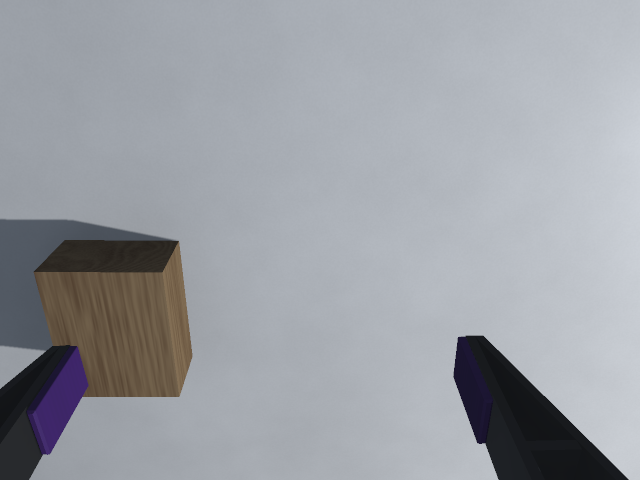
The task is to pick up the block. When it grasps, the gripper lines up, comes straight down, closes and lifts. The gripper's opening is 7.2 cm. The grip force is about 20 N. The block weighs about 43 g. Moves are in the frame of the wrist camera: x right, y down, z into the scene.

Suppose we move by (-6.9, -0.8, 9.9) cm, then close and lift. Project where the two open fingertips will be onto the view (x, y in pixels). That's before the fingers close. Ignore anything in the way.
(21, 282) and (208, 277)

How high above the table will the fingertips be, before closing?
1.7 cm

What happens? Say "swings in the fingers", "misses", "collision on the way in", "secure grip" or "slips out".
secure grip
